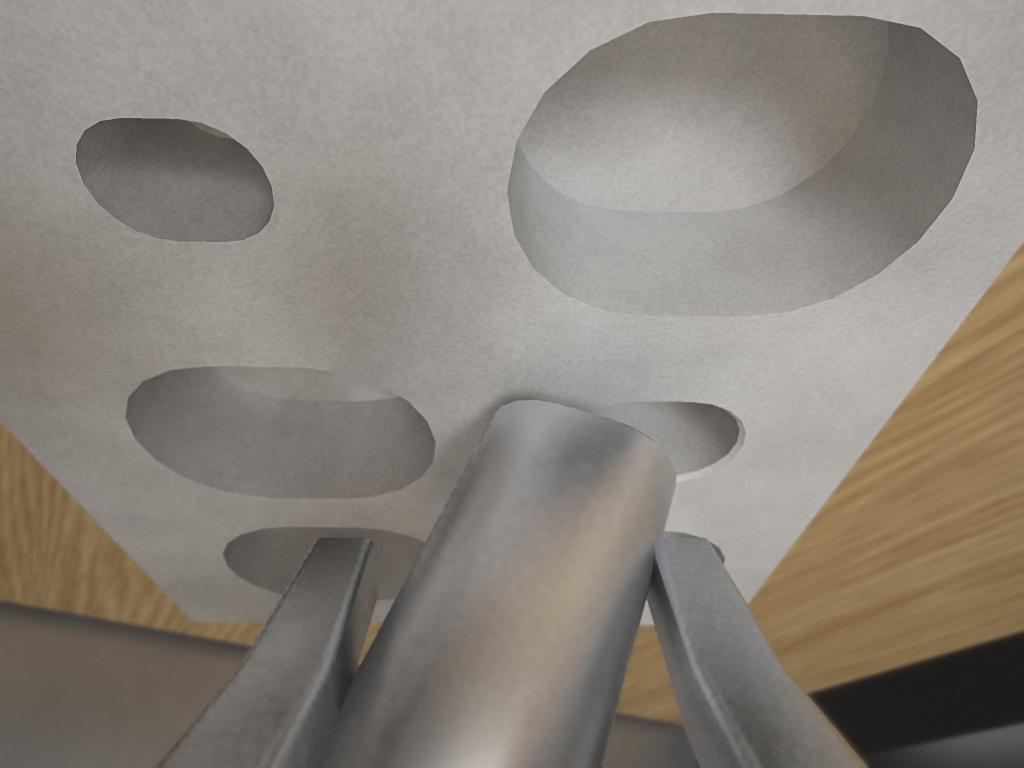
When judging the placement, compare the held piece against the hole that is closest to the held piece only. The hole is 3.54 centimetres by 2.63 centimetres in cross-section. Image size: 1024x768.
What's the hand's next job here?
Tilt the held piece's tail end 21 degrees right and 5 degrees away from the camera, pivoting on its tip. Move the held piece 13 mm right and 13 mm away from the camera. Then slide it straight in.
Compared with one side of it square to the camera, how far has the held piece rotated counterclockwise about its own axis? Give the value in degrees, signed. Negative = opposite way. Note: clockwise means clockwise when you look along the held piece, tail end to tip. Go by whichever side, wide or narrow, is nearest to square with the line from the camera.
8
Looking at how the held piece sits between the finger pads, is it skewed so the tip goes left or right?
right
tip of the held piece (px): (581, 452)
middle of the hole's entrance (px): (651, 445)
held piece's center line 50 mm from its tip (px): (469, 736)
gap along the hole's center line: 9 mm
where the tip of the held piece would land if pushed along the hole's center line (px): (577, 413)
